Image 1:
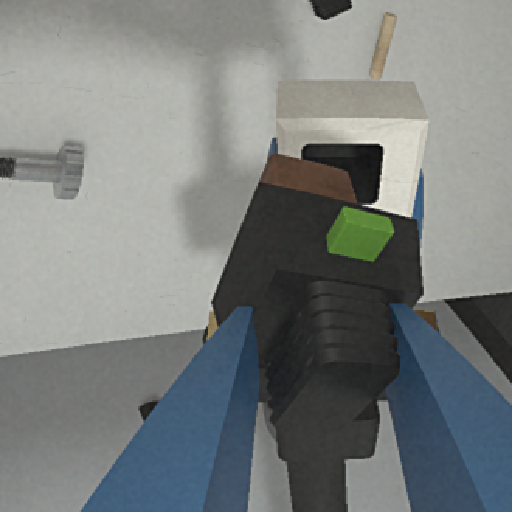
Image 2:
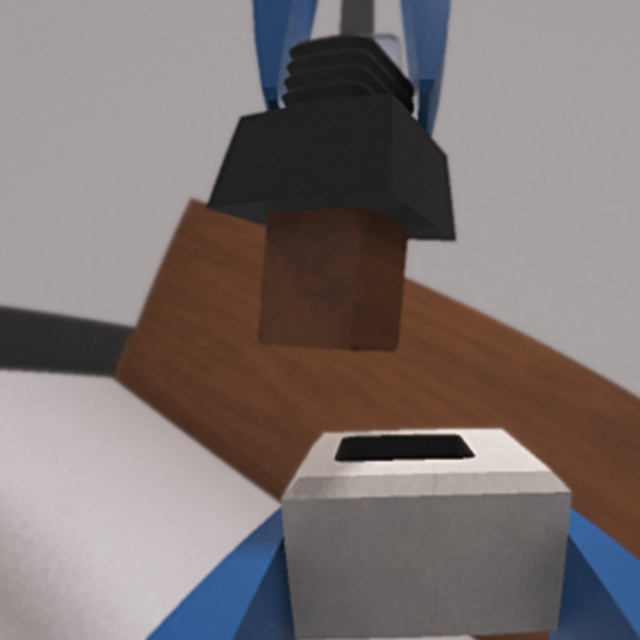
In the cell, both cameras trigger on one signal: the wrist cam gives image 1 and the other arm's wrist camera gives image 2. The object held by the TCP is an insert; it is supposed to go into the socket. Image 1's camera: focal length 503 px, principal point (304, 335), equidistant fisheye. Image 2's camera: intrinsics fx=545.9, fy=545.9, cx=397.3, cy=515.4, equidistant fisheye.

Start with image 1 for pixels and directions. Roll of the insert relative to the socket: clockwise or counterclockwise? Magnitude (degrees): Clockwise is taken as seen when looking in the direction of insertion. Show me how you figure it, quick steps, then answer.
Across its tip, its midline runs from (258, 183) to (330, 199)
Matched to the socket, that would run from (256, 195) to (334, 187)
So it's rolled about 23° clockwise
=> Clockwise, 23 degrees

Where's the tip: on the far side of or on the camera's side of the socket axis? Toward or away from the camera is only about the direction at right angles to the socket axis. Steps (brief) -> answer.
Image 1: tip at (295, 191), socket at (341, 175)
Image 2: tip at (329, 347), socket at (403, 446)
Let g be the gap along the axis, d the offset away from image 1's camera, and s the offset to the right in image 1
s ≈ -11.8 mm
In image 1 it looks 2.5 mm out along the axis: 0.62 g + 0.78 d + 0.05 s = 2.5
In image 2 it looks 18.0 mm out along the axis: 0.98 g - 0.2 d + 0.02 s = 18.0
Solving: g = 16.7 mm, d = -9.3 mm
=> Camera's side

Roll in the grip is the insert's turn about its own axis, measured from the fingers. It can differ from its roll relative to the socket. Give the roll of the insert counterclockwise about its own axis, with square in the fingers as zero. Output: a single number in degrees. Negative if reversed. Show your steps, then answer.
Across its tip, its midline runs from (258, 183) to (330, 199)
Square in the fingers, that would run from (256, 195) to (334, 187)
So it's rolled about 23° clockwise
=> -23

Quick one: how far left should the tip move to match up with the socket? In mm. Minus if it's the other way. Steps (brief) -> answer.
Tip at (295, 191), socket at (341, 175)
Gap along the axis ≈ 16.7 mm
Pushed straight in, it lands at (295, 150)
Its miss has a component of 44.5 px left
Scale that way ≈ 3.76 px/mm
Offset = 44.5 / 3.76 = 11.8 mm
=> -11.8
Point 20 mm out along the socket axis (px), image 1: (347, 225)
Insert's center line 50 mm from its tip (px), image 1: (329, 375)
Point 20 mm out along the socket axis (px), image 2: (400, 326)
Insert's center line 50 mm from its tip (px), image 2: (355, 89)
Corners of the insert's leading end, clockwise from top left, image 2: (257, 344), (311, 344), (396, 351), (354, 351)
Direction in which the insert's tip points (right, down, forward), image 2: [-0.09, 0.94, 0.32]
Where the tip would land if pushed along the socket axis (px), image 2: (333, 438)

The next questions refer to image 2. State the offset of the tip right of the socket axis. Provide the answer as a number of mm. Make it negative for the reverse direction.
-12.1
